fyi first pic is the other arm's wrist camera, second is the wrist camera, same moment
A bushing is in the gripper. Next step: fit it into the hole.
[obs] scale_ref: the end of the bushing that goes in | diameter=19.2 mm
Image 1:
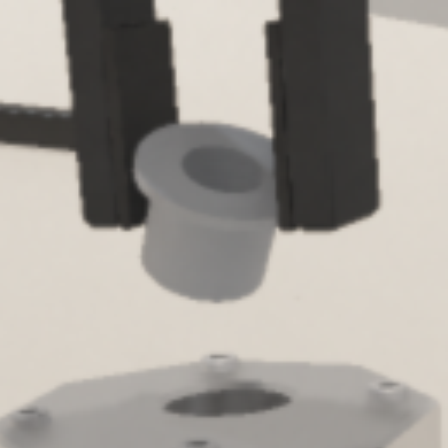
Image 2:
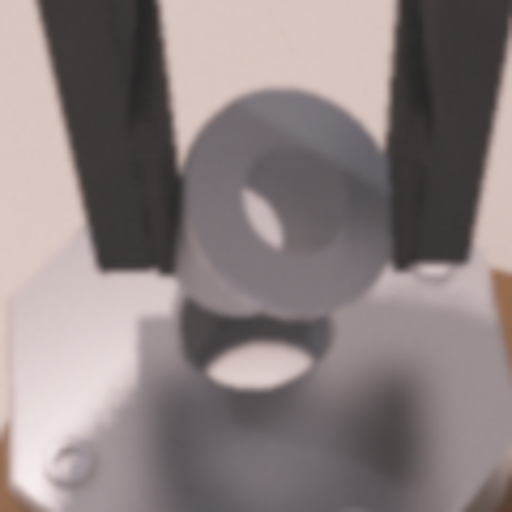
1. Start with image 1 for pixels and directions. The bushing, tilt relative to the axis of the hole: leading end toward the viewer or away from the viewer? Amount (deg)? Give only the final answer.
away, 27°
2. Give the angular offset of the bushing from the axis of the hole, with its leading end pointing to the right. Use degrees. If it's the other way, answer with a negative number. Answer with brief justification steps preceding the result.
Leading end at [202, 264]
10 mm back along its center line: [214, 212]
If it were straight, that would be at [197, 200]
The difference has a component of 15.4 px to the right
At about 6.68 px/mm, that's 15.4 / 6.68 = 2.3 mm
Its back end leans asin(2.3 / 10) = 13° that way, so its leading end points to the left
Answer: -13
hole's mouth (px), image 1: [227, 398]
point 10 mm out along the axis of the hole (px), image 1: [222, 336]
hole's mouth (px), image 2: [254, 314]
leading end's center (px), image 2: [234, 236]
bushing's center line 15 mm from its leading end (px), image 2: [285, 205]
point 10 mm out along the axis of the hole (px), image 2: [252, 276]
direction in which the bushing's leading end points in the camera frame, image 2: [-0.43, 0.26, 0.86]
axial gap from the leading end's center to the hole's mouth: 21.6 mm
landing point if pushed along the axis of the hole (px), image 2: [240, 322]
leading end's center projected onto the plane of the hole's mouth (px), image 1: [213, 399]
